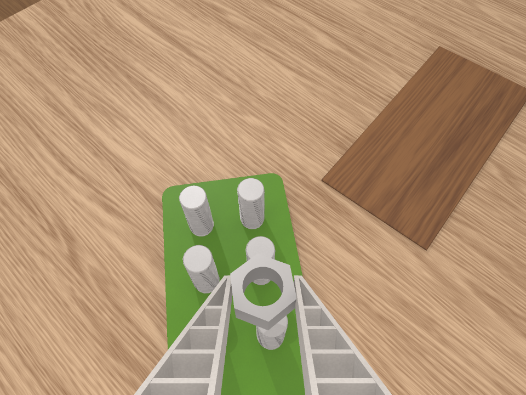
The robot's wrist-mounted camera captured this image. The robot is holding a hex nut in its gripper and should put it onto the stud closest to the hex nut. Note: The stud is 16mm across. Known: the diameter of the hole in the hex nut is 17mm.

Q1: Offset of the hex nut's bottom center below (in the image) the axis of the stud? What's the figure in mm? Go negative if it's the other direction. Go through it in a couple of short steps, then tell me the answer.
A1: Bottom at (262, 296), stud at (272, 320)
Gap along the axis ≈ 22.9 mm
Pushed straight on, it lands at (262, 309)
Its miss has a component of 11.3 px toward the top of the picture
Scale that way ≈ 2.08 px/mm
Offset = 11.3 / 2.08 = 5.4 mm
=> -5.4
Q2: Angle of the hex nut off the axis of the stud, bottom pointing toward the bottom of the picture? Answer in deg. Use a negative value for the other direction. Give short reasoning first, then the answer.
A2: Bottom at (262, 296)
10 mm back along its center line: (262, 289)
If it were straight, that would be at (262, 290)
The difference has a component of 1.5 px toward the top of the picture
At about 2.34 px/mm, that's 1.5 / 2.34 = 0.6 mm
Its top leans asin(0.6 / 10) = 3° that way, so its bottom points toward the bottom of the picture
=> +3
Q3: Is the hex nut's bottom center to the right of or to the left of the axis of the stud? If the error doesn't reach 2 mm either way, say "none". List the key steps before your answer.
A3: Bottom at (262, 296), stud at (272, 320)
Gap along the axis ≈ 22.9 mm
Pushed straight on, it lands at (262, 309)
Its miss has a component of 9.1 px left
Scale that way ≈ 2.04 px/mm
Offset = 9.1 / 2.04 = 4.5 mm
=> Left
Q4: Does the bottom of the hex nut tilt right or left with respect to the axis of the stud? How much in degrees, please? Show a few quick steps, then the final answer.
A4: Bottom at (262, 296)
10 mm back along its center line: (262, 289)
If it were straight, that would be at (262, 290)
The difference has a component of 0.1 px right
At about 2.37 px/mm, that's 0.1 / 2.37 = 0.0 mm
Its top leans asin(0.0 / 10) = 0° that way
=> 0°
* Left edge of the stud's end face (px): (257, 320)
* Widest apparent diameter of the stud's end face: 31 px
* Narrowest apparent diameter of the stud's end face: 30 px
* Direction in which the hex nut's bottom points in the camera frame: [0.00, 0.54, 0.84]
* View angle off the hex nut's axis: 19°
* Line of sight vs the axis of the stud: 12°
